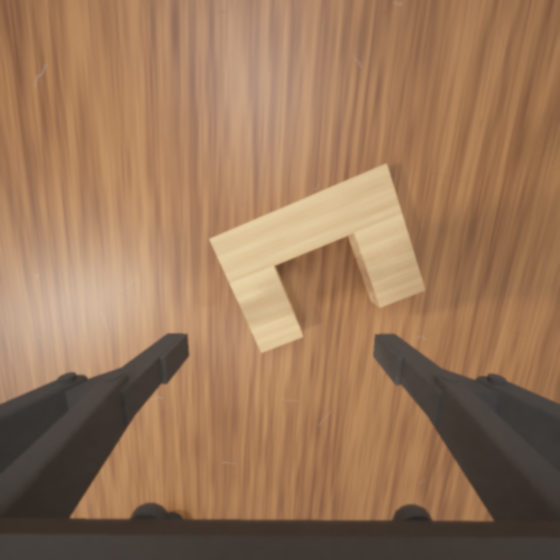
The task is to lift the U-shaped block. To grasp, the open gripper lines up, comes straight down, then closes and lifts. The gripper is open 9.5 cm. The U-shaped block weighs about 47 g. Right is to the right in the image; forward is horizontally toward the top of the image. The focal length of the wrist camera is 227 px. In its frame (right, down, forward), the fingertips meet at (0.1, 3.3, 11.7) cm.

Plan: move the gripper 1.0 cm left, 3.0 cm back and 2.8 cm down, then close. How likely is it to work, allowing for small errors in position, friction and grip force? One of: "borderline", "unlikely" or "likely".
unlikely

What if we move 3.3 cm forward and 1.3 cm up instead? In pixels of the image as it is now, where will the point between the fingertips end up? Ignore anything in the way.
(281, 287)
